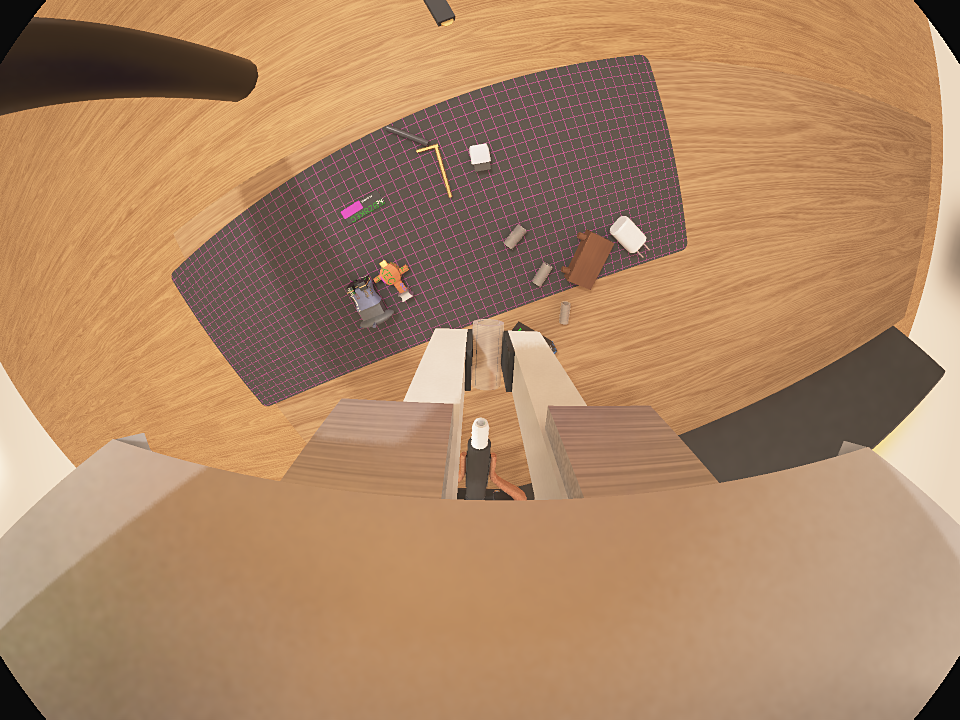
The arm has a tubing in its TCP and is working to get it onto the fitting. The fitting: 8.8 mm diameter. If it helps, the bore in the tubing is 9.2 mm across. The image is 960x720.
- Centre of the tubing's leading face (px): (485, 384)
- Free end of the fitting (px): (480, 422)
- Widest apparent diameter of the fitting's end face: 14 px
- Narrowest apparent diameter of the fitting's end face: 10 px
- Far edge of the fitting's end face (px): (481, 417)
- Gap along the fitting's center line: 3.02 cm
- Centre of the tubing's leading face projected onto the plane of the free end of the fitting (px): (482, 430)
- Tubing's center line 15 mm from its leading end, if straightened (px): (487, 357)

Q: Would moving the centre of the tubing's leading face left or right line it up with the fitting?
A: Left

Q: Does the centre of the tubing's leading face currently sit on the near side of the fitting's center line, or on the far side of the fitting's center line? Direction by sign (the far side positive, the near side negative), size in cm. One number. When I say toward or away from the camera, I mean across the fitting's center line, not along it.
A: -0.48

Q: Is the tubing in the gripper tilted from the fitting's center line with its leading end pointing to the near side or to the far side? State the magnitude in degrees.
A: 19° to the near side

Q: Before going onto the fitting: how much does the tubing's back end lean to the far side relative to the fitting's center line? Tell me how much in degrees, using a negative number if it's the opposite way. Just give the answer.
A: 19
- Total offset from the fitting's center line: 0.49 cm
